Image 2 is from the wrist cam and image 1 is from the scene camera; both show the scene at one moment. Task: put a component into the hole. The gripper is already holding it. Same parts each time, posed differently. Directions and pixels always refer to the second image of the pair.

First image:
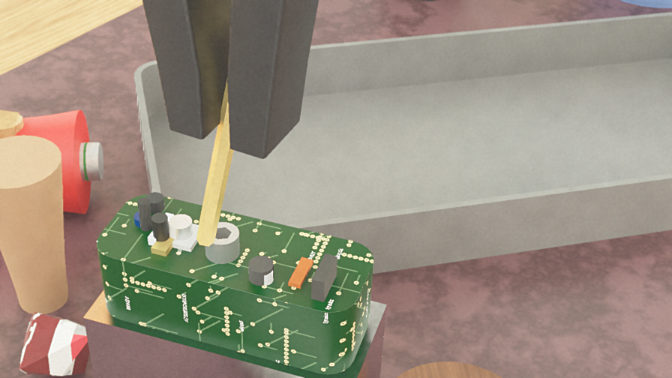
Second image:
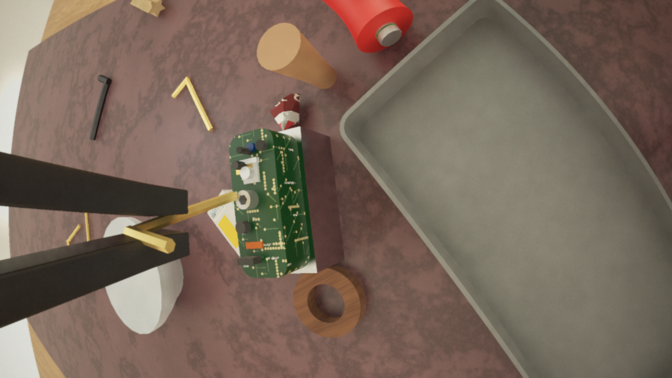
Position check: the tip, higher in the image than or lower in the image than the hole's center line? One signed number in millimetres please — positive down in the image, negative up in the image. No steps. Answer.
-2.0
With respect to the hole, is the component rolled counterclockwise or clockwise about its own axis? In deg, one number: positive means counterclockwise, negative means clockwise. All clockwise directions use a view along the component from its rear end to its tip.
-14
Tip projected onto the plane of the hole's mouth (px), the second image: (234, 195)
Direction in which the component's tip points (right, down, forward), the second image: [0.36, -0.20, 0.91]

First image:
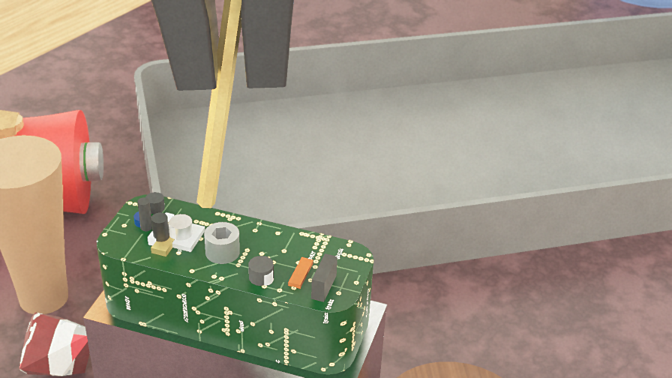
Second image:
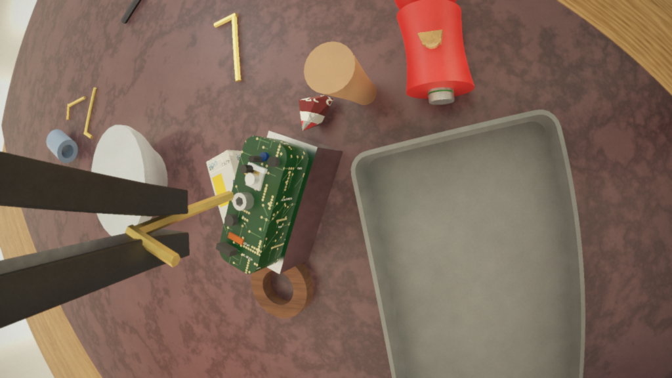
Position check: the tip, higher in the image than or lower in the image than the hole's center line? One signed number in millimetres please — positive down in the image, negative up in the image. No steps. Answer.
-3.5
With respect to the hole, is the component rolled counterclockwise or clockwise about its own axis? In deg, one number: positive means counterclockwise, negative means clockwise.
-2
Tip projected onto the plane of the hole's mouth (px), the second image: (241, 194)
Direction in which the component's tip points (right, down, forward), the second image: [0.31, -0.20, 0.93]

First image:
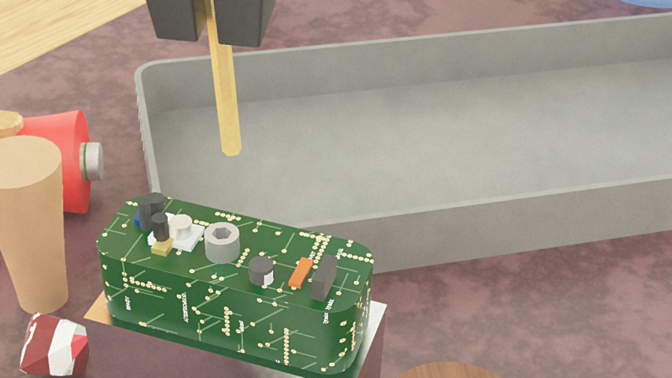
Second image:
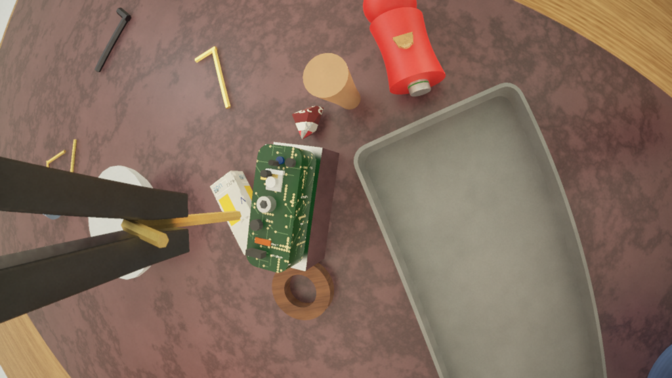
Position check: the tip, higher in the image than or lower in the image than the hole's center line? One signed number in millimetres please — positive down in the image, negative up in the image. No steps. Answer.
+3.5
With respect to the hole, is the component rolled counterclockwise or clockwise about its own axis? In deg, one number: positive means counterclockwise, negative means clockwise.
+1
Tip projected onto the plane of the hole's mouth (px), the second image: (264, 210)
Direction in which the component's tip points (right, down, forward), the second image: [0.42, -0.01, 0.91]

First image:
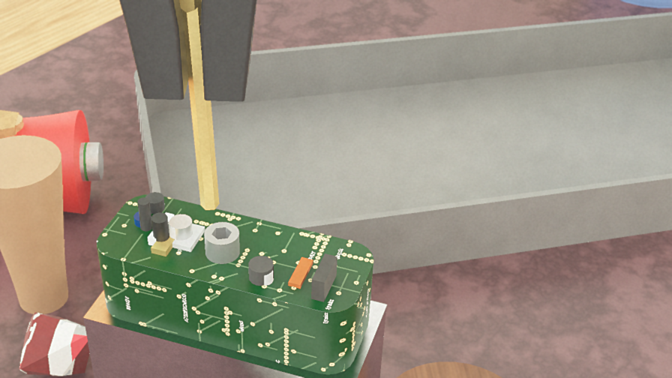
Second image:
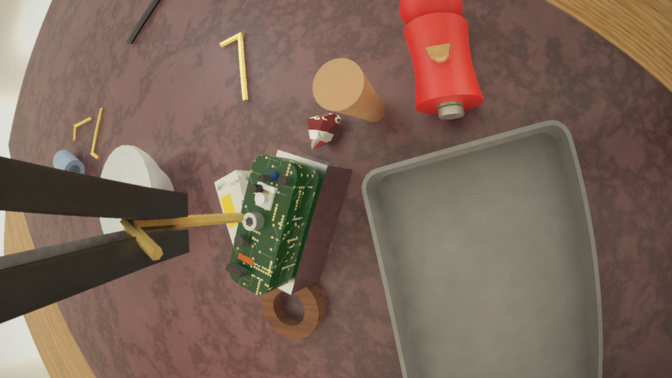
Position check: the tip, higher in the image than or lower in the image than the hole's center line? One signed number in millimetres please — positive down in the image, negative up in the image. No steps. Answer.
-2.5
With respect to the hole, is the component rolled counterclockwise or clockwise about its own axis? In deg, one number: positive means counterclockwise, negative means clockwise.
-4
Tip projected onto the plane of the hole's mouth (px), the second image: (251, 216)
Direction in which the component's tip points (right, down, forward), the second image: [0.46, 0.01, 0.89]

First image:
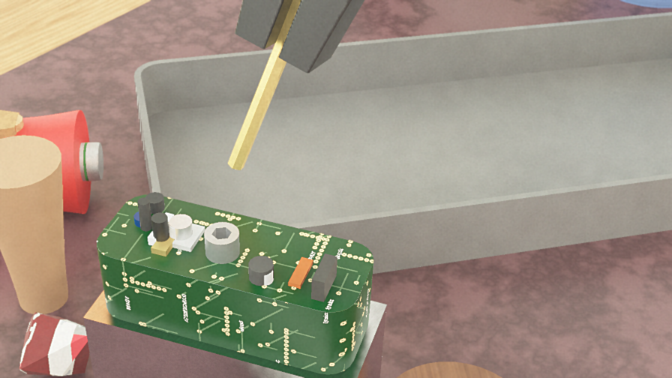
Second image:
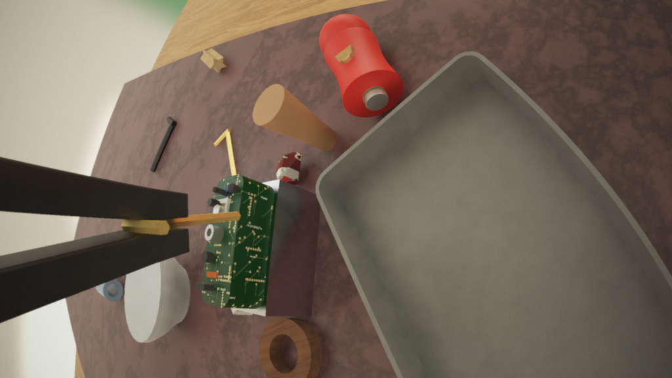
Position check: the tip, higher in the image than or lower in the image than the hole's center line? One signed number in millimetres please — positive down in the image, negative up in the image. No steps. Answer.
-11.6
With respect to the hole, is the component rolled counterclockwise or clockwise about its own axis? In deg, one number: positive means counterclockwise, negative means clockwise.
-3
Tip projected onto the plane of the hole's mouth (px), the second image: (239, 216)
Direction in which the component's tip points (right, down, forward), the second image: [0.40, 0.00, 0.91]
